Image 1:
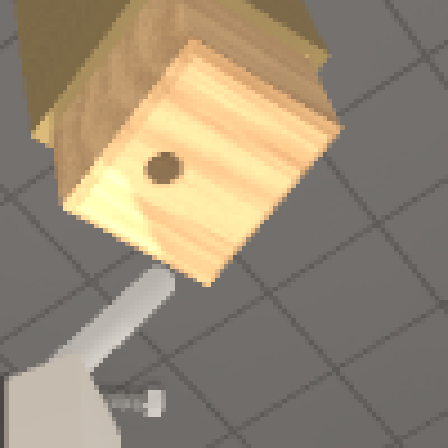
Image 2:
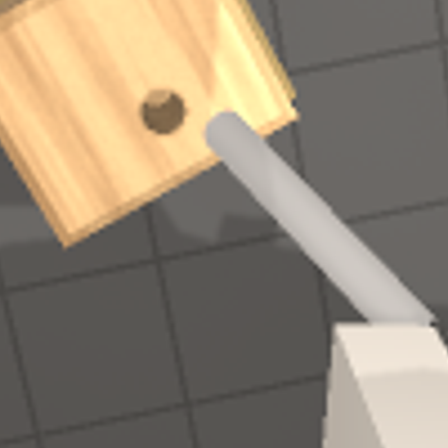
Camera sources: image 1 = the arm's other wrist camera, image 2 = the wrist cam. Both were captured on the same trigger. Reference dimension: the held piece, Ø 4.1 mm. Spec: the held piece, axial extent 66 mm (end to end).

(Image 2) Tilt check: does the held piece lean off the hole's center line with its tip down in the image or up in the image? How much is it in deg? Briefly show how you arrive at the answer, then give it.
Tip at [222, 129]
30 mm back along its center line: [398, 316]
If it were straight, that would be at [260, 197]
The difference has a component of 137.9 px down in the image
At about 12.5 px/mm, that's 137.9 / 12.5 = 11.0 mm
Its rear end leans asin(11.0 / 30) = 22° that way, so its tip points up in the image
So: 22 degrees up
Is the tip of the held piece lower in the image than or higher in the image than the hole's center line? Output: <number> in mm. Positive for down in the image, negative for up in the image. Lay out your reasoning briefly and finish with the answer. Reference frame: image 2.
Tip at [222, 129], hole at [163, 112]
Gap along the axis ≈ 20.5 mm
Pushed straight in, it lands at [204, 96]
Its miss has a component of 15.9 px up in the image
Scale that way ≈ 9.43 px/mm
Offset = 15.9 / 9.43 = 1.7 mm
So: -1.7
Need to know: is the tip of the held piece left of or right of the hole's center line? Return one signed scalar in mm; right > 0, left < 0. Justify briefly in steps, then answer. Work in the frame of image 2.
Tip at [222, 129], hole at [163, 112]
Gap along the axis ≈ 20.5 mm
Pushed straight in, it lands at [204, 96]
Its miss has a component of 41.1 px right
Scale that way ≈ 9.41 px/mm
Offset = 41.1 / 9.41 = 4.4 mm
So: 4.4
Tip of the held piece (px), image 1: [160, 281]
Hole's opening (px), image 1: [164, 170]
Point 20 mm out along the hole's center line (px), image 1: [186, 254]
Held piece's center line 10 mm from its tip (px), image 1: [125, 314]
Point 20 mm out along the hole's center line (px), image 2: [175, 147]
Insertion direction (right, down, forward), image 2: [-0.10, -0.31, 0.95]
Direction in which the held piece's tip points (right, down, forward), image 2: [-0.48, -0.60, 0.64]
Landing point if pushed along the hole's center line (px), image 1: [140, 194]
